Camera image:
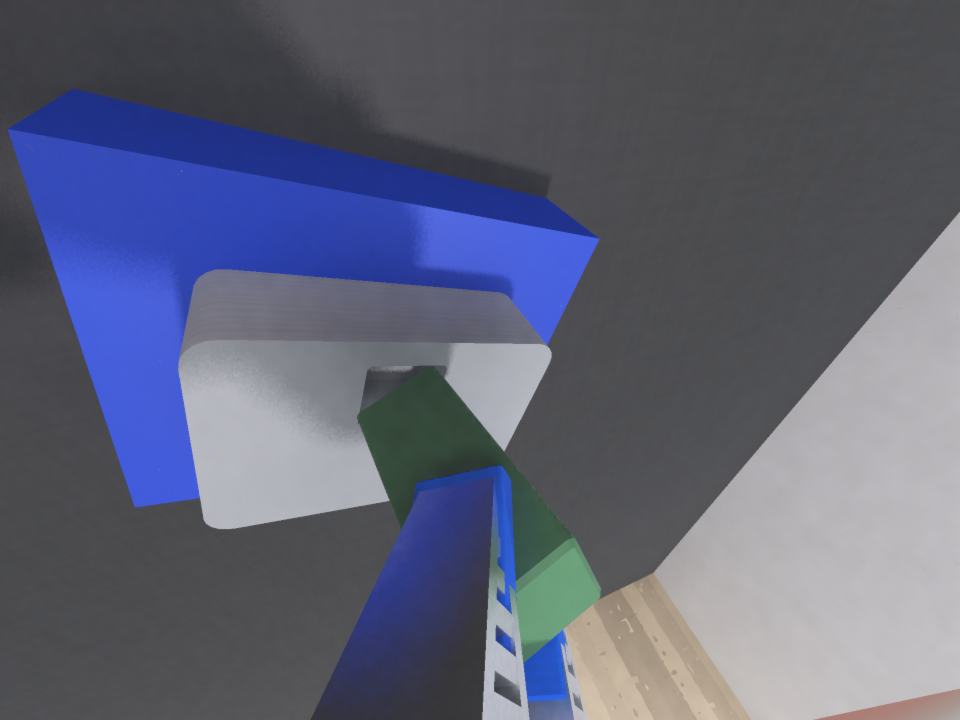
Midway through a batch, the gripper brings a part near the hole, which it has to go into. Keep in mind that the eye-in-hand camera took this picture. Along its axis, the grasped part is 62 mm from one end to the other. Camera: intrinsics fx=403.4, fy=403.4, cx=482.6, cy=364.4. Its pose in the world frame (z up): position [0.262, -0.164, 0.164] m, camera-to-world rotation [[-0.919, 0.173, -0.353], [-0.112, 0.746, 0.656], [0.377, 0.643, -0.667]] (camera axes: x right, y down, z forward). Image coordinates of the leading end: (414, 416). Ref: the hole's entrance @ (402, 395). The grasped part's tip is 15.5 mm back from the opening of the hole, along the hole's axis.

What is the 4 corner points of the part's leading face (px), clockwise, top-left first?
(359, 414), (430, 366), (462, 417), (400, 461)
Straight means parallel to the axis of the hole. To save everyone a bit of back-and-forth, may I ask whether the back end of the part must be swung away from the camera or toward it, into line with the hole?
Away
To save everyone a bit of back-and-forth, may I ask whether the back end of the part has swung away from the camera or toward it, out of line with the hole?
Toward
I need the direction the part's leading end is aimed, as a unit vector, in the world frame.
[0.07, 0.23, -0.97]
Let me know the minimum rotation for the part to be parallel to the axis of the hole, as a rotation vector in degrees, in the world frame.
[-13, 4, 0]
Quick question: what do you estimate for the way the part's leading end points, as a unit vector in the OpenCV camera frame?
[-0.46, -0.44, 0.77]
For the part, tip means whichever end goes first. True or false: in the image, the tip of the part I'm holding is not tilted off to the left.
False
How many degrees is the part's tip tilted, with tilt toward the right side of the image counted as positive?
-7°
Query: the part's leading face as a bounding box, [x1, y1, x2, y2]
[359, 366, 462, 461]
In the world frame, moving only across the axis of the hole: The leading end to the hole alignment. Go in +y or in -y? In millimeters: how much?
7.3 mm +y
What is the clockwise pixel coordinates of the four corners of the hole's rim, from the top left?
(367, 366), (448, 365), (430, 419), (357, 426)
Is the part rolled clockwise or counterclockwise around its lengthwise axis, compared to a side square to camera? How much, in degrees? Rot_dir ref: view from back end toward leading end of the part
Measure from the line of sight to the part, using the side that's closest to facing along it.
4° counterclockwise
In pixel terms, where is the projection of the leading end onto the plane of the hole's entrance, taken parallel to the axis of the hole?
(401, 379)
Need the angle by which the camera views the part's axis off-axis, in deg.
39
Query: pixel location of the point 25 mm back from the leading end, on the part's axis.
(449, 473)
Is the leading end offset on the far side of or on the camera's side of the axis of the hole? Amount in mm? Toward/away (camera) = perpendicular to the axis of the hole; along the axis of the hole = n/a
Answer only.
7.2 mm to the camera's side
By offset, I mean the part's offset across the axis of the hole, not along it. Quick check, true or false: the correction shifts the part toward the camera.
False
